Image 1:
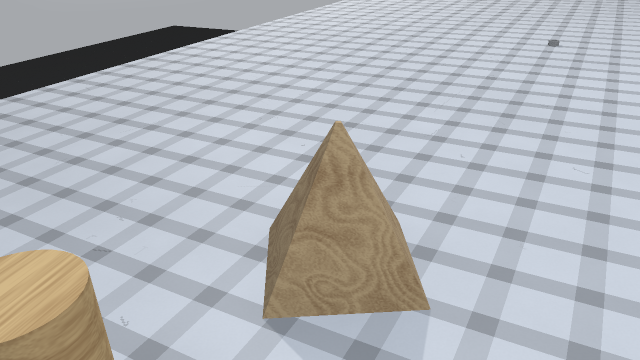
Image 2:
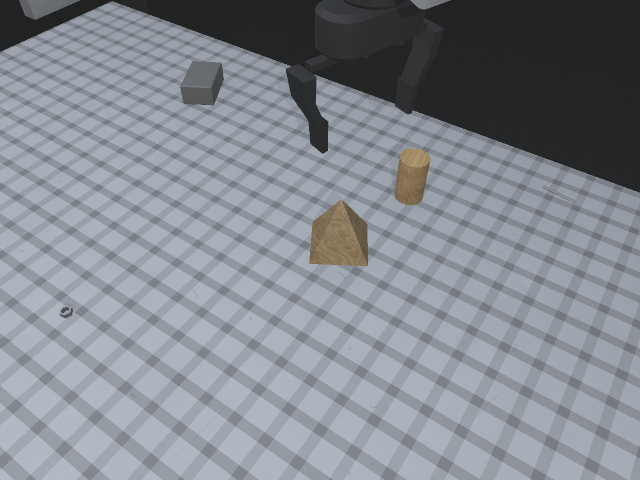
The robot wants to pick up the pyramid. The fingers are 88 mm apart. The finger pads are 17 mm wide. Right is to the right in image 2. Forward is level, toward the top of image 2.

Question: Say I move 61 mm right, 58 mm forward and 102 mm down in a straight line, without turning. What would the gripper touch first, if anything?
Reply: Nothing
